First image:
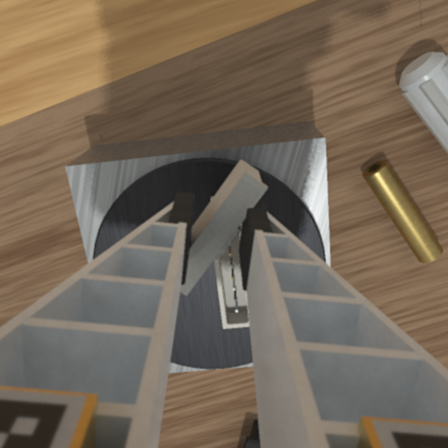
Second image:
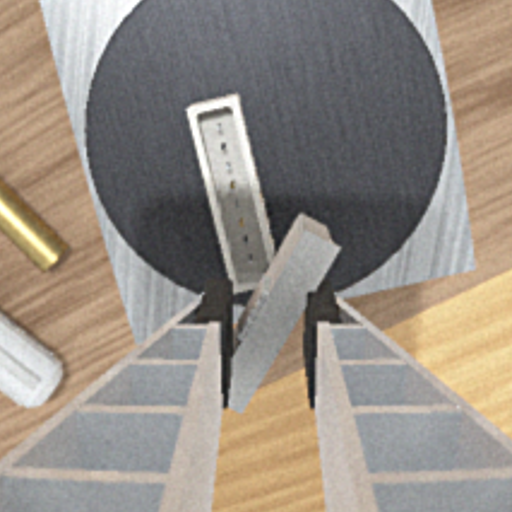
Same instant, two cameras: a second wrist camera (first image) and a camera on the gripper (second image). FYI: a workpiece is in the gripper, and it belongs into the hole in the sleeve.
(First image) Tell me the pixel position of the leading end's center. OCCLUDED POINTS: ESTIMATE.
[214, 213]
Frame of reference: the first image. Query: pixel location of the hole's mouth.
[231, 274]
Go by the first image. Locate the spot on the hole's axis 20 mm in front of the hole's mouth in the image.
[231, 306]
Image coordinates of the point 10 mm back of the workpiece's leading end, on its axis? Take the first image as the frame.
[214, 225]
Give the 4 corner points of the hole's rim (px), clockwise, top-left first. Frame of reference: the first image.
[213, 221], [237, 218], [249, 322], [226, 324]
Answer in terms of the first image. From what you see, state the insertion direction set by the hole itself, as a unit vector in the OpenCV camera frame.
[0.03, -0.35, 0.93]
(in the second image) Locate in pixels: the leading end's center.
[271, 294]
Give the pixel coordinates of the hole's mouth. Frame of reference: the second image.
[234, 197]
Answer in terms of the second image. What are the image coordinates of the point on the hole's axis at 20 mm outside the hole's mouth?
[232, 218]
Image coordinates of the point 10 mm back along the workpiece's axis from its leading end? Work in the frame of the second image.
[271, 310]
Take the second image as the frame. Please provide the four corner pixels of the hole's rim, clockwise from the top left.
[195, 113], [231, 104], [272, 278], [237, 286]
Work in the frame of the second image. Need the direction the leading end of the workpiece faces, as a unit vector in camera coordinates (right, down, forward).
[0.00, -0.36, 0.93]
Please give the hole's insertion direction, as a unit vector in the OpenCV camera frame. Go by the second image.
[-0.03, -0.35, 0.94]
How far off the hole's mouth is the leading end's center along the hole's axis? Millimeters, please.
1.6 mm
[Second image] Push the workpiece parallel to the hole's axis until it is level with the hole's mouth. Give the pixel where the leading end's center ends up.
[271, 291]
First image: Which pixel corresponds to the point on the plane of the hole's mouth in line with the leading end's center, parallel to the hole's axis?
[214, 212]
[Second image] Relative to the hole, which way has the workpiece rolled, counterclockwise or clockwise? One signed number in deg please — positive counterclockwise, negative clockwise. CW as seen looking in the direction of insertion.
-41
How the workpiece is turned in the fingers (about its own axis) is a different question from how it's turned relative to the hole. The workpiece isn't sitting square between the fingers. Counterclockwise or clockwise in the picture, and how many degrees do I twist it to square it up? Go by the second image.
Counterclockwise, 29°
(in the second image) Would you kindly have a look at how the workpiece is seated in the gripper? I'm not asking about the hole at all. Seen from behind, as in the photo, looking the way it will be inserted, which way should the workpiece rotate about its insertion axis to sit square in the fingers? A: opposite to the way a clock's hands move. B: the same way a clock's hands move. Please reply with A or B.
A
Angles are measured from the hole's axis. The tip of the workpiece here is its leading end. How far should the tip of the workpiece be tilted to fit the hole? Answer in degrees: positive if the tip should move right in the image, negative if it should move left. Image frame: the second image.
-2°
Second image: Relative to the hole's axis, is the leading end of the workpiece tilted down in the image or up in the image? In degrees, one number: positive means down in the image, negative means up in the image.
0
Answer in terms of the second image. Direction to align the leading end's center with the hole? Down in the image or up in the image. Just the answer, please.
up
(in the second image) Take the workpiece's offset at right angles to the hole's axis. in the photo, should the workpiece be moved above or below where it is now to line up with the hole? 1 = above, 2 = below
1
